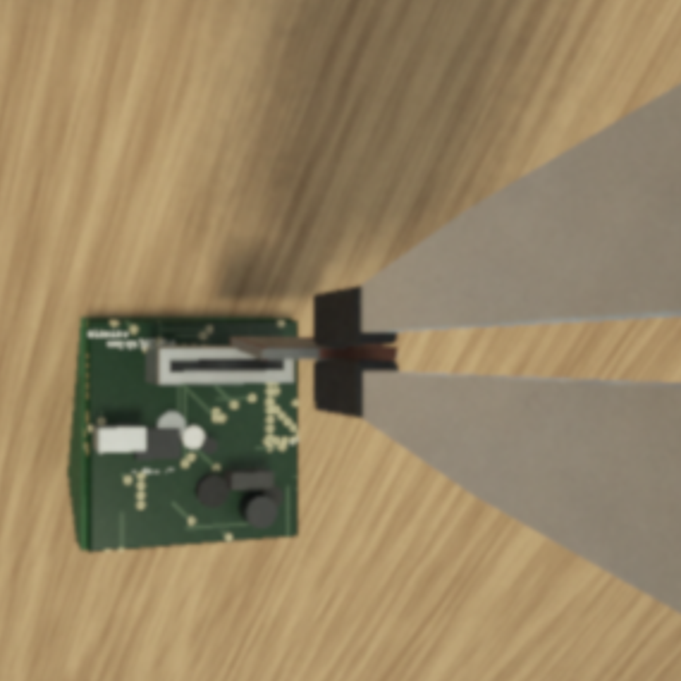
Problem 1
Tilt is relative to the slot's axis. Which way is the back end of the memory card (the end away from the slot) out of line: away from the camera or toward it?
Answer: Toward it
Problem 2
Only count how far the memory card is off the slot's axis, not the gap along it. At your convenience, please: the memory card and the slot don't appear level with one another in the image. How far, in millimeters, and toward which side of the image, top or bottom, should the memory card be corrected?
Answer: Toward the bottom, 5.2 mm
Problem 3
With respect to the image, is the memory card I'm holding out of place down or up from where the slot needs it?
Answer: up
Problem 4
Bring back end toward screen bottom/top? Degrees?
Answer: Toward screen top, 4°
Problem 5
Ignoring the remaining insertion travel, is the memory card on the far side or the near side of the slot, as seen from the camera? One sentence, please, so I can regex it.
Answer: It is on the far side.
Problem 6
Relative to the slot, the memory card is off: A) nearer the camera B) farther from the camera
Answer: B
